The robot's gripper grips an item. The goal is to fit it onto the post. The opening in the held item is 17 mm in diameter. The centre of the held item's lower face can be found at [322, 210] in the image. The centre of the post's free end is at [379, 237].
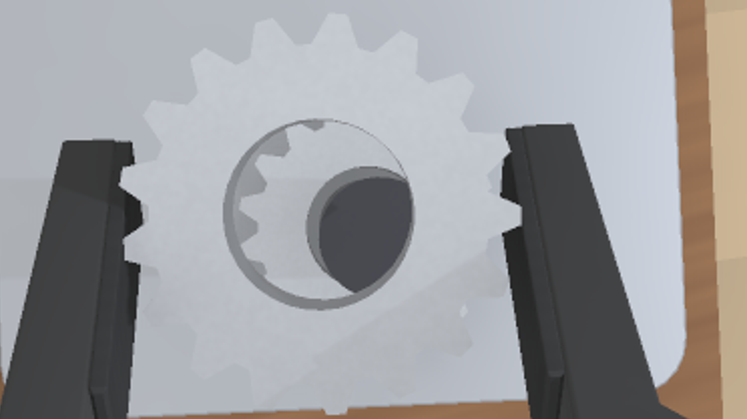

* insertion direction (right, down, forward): [-0.01, 0.00, 1.00]
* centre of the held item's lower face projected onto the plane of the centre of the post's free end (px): [322, 207]

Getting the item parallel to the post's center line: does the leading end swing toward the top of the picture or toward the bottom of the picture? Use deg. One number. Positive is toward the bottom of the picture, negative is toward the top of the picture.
1

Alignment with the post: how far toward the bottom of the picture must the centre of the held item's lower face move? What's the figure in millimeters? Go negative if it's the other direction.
3.4

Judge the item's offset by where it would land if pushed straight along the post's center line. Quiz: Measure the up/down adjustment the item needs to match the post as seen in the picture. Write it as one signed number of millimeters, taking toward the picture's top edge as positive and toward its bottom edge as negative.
-3.4 mm
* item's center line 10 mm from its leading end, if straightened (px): [322, 211]
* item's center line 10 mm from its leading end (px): [318, 214]
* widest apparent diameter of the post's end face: 122 px
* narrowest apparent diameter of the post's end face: 121 px

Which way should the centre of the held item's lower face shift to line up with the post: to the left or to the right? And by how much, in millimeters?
6.3 mm right

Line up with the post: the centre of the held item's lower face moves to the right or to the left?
right
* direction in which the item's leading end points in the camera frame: [0.02, -0.02, 1.00]

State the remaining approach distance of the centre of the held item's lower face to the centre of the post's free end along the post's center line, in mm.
Unclear when looking along the axis: about 17 to 35 mm. A look from the side would settle it.

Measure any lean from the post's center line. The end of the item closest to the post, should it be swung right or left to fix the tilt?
It should be swung left.
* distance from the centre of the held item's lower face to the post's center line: 7.2 mm
